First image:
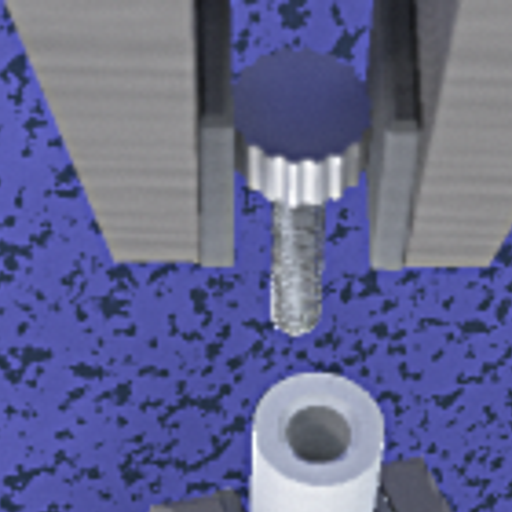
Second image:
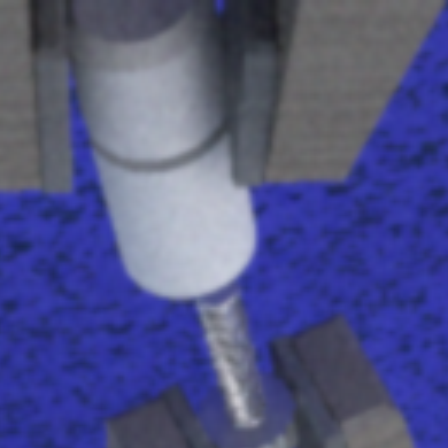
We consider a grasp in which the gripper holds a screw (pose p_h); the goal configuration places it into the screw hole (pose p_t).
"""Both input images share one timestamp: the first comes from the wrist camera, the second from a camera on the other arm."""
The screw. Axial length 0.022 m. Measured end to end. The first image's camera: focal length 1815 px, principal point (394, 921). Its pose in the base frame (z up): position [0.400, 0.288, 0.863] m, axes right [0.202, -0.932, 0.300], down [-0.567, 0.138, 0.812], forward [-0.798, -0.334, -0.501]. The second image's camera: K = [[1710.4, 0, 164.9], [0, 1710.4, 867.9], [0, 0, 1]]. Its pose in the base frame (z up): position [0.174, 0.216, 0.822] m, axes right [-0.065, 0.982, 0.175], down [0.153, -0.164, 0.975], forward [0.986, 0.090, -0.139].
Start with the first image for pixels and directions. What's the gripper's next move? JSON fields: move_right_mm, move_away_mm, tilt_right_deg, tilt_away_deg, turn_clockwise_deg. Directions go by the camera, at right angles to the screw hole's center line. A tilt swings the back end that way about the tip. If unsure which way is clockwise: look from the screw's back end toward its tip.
{"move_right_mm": 2.6, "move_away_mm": -3.1, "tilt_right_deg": 1, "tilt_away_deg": 0, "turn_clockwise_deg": 0}
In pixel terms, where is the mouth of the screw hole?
(319, 428)
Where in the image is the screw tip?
(295, 314)
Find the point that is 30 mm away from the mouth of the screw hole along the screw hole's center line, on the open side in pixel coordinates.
(342, 173)
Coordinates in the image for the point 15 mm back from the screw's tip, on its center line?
(299, 178)
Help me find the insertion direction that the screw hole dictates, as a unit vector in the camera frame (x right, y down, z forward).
[-0.09, 0.31, 0.95]
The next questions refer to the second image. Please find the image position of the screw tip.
(216, 289)
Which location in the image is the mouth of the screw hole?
(188, 242)
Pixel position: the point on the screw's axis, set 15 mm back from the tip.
(241, 392)
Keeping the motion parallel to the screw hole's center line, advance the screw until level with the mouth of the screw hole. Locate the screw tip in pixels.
(198, 202)
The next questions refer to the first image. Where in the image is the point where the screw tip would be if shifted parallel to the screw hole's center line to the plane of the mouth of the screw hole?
(290, 393)
